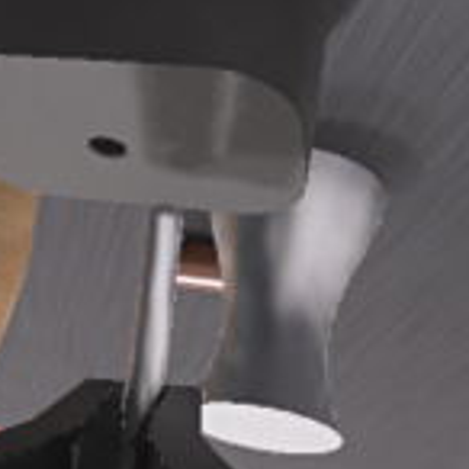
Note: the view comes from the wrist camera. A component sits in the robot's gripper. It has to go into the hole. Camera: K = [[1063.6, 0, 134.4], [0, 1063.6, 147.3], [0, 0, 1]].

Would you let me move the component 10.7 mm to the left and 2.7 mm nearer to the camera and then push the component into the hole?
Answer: No. Tilt the component's tail end 6° to the left and 18° nearer to the camera, pivoting on its tip. Then make that move, and push it straight in.
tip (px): (166, 203)
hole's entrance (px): (107, 148)
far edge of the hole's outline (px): (106, 156)
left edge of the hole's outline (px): (88, 143)
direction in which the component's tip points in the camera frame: [0.12, -0.98, 0.17]
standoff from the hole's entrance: 5.9 mm
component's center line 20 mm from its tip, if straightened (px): (141, 325)
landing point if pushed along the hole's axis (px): (173, 170)
